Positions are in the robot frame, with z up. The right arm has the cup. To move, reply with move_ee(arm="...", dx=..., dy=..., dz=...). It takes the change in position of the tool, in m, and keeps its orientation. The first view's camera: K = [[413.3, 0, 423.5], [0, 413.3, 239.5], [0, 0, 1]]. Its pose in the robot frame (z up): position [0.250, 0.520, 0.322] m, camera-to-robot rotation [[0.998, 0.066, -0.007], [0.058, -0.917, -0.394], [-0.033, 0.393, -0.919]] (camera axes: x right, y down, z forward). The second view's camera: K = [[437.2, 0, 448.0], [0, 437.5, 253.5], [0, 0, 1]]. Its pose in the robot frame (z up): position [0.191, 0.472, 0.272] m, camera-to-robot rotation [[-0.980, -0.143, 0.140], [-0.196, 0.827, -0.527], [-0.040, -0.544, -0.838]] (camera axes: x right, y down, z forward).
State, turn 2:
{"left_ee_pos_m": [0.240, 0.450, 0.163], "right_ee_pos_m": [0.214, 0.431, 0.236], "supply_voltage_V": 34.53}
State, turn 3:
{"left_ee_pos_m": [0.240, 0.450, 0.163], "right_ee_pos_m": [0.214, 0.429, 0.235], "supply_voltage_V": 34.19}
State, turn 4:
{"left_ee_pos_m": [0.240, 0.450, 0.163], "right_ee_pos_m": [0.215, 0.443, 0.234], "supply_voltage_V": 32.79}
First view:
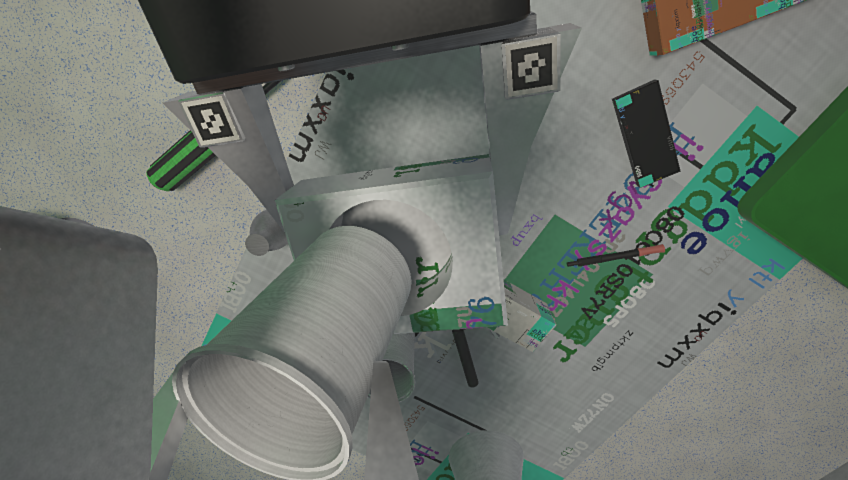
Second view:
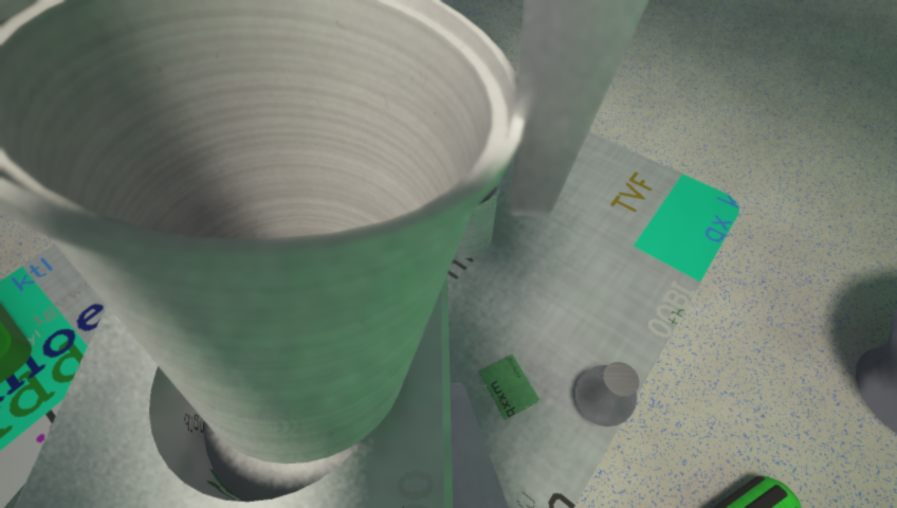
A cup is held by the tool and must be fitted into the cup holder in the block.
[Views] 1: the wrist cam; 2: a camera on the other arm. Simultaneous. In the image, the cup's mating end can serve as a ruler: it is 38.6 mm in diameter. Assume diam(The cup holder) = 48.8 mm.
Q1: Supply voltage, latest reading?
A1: 32.79 V
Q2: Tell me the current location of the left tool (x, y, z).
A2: [0.240, 0.450, 0.163]
